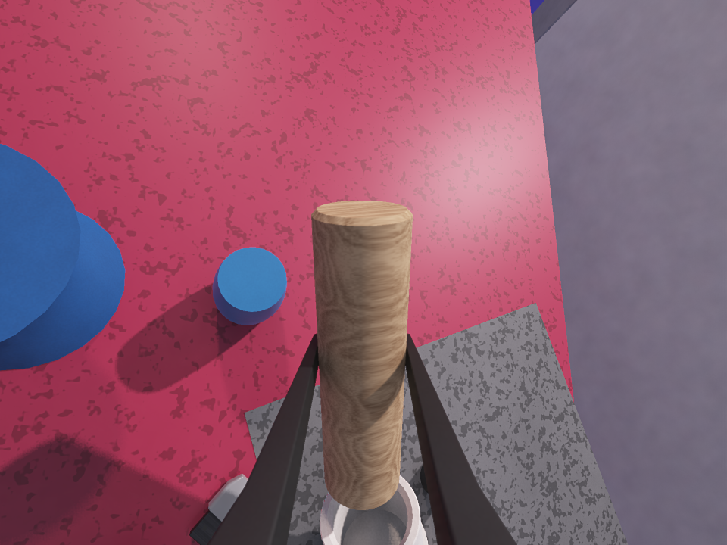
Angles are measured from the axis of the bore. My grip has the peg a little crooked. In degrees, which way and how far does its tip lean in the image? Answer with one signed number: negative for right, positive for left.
9°
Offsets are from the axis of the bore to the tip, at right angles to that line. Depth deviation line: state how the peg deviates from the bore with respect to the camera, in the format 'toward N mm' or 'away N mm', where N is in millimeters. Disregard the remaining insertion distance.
away 8 mm
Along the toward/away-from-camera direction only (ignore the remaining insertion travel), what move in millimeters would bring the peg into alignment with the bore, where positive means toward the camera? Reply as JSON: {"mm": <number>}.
{"mm": 8}
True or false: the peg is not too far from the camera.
False
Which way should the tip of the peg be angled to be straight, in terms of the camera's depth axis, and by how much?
Away from the camera, 6°
